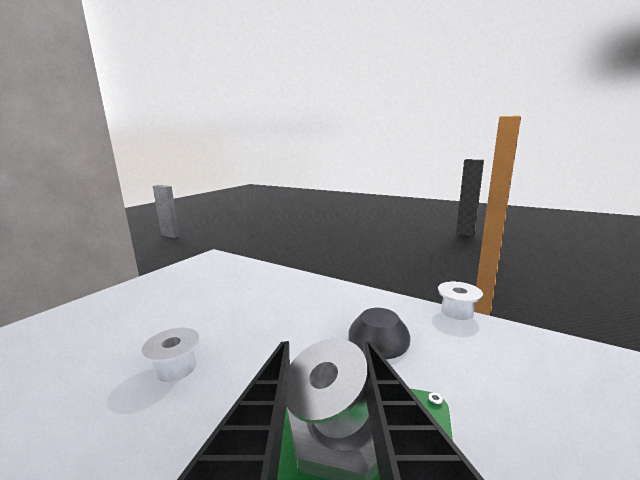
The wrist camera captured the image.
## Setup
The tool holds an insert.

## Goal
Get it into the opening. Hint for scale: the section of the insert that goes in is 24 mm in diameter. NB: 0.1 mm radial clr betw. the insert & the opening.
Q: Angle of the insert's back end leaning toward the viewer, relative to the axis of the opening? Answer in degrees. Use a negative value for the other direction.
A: 13.0

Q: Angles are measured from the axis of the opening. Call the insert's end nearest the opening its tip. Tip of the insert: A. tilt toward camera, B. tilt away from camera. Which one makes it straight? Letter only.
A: A

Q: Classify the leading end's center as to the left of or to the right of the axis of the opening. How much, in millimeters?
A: left, 0.5 mm

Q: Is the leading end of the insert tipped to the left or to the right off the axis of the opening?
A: right

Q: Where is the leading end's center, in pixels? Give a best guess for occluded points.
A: (341, 405)

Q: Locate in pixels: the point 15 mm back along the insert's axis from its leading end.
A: (327, 381)

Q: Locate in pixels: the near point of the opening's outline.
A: (342, 446)

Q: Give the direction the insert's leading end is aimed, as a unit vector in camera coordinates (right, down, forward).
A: [0.36, 0.81, 0.46]

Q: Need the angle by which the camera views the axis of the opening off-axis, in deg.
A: 43.7°

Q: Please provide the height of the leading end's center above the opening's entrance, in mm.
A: 6.6 mm

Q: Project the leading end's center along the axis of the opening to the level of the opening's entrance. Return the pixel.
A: (341, 419)
